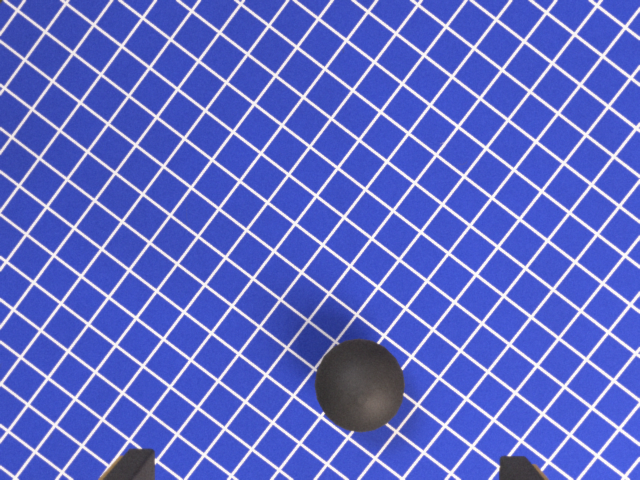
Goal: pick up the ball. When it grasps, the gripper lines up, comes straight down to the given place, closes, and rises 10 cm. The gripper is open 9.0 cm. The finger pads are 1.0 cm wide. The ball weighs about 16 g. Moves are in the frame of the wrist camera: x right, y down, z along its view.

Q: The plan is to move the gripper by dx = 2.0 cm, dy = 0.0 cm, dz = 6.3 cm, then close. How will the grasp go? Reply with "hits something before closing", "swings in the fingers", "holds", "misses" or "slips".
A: slips

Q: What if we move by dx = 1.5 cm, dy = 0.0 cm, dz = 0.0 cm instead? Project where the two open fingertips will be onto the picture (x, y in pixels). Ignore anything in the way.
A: (213, 471) and (557, 478)

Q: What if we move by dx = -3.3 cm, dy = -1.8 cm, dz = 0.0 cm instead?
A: (30, 403) and (372, 409)

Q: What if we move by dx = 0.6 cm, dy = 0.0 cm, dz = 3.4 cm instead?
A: (207, 424) and (480, 429)
